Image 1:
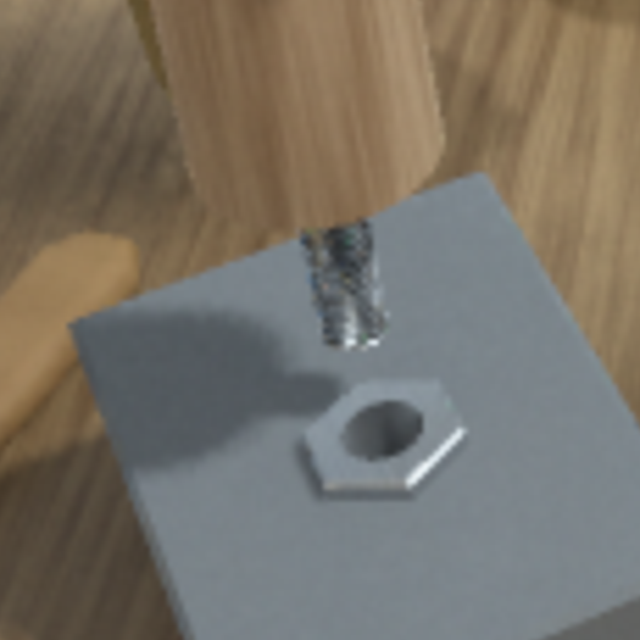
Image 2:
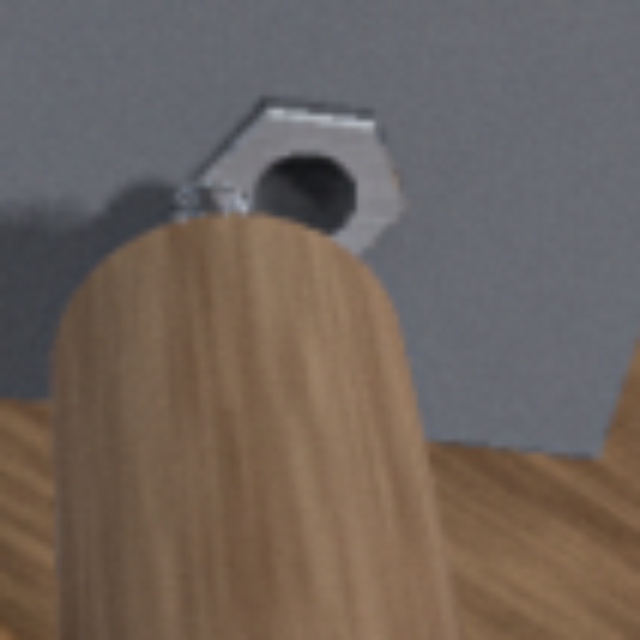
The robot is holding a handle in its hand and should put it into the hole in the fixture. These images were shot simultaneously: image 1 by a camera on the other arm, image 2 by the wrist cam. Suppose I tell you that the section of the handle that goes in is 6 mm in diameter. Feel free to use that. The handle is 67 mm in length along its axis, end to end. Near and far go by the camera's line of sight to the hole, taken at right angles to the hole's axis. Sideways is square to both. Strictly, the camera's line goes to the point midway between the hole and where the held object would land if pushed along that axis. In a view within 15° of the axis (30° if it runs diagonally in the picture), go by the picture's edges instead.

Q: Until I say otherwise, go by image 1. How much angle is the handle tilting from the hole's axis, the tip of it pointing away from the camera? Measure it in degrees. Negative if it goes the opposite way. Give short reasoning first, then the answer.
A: If it were straight, the handle would be seen about 50° from end-on
It's seen about 50° from end-on
Its tail end leans 50 - 50 = 0°
Answer: 0

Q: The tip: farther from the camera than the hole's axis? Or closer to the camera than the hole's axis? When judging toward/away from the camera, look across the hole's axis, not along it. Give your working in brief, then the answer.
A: Image 1: tip at (355, 331), hole at (382, 430)
Image 2: tip at (209, 217), hole at (304, 198)
Let g be the gap along the axis, d the offset away from image 1's camera, and s the offset to the right in image 1
s ≈ 0.4 mm
In image 1 it looks 9.2 mm out along the axis: 0.74 g + 0.68 d = 9.2
In image 2 it looks -6.4 mm across the axis (right is positive): -0.92 d + 0.39 s = -6.4
Solving: g = 5.9 mm, d = 7.1 mm
Answer: farther
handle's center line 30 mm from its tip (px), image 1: (298, 57)
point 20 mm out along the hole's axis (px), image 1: (329, 263)
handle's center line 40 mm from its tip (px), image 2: (251, 563)
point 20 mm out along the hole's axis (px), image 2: (328, 361)
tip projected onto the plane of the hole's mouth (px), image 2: (206, 173)
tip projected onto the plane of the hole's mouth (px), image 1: (370, 378)

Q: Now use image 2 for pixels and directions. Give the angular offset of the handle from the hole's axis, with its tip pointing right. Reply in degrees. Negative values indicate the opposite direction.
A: -1
